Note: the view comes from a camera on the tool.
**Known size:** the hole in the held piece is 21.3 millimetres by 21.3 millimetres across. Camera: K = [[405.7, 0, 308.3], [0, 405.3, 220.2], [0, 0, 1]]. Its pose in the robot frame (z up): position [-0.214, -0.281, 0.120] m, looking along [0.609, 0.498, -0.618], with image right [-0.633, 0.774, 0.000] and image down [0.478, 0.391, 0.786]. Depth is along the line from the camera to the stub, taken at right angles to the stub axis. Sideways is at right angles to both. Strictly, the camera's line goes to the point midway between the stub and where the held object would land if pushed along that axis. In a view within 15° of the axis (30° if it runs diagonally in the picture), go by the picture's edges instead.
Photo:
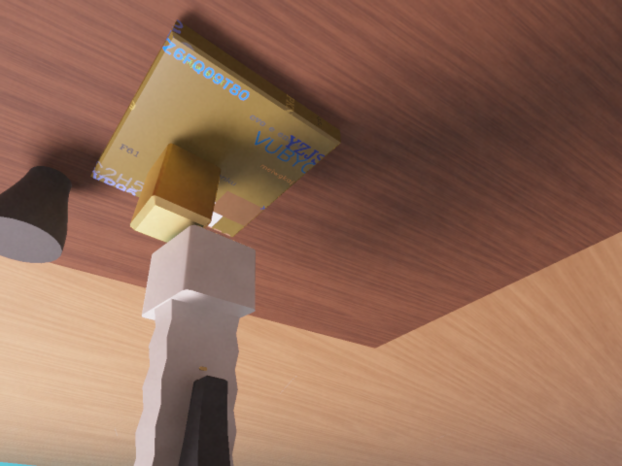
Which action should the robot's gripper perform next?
Swing the held piece's tail end 5 degrees to the left and 3 degrees nearer to the camera, pivoting on its leading end. Turn it 7 degrees anticlockwise, as seen from its tail end. Move the held piece 13.1 mm to the left and 5.4 mm nearer to the camera. Then slide it straight on.

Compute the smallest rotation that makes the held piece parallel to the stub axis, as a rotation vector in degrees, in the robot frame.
[6, -1, 0]

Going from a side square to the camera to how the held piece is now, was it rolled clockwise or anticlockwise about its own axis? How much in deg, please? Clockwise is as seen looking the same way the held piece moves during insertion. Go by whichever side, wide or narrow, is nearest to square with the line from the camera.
clockwise, 32 degrees

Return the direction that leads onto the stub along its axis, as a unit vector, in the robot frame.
[0.00, 0.00, -1.00]

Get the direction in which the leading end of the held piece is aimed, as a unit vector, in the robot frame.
[-0.02, -0.10, -1.00]

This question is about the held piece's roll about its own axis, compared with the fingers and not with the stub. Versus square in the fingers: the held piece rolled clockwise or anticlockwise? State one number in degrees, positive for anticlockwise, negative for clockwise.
-7

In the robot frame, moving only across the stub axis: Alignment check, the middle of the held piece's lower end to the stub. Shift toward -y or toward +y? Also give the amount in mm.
-y, 14.2 mm

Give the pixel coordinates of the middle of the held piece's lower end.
[204, 252]

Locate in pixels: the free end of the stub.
[169, 228]

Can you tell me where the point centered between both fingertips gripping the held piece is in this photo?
[195, 386]

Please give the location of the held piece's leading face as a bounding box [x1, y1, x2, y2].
[149, 222, 257, 276]

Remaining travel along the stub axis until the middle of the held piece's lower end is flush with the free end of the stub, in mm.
3.5 mm

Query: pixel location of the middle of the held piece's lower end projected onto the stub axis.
[167, 236]

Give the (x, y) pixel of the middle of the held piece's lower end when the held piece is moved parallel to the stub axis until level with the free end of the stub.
[205, 244]
